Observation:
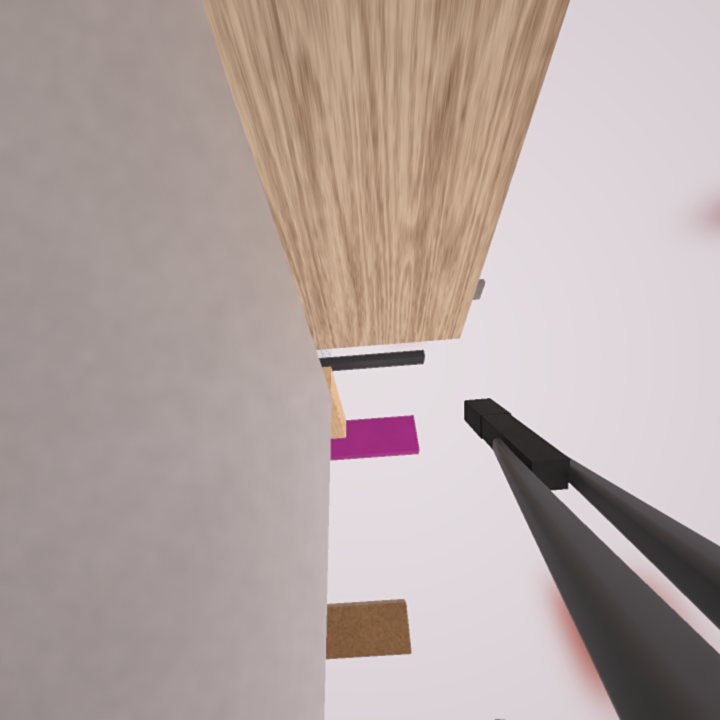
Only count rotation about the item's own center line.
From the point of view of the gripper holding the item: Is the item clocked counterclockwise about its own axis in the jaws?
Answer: Yes
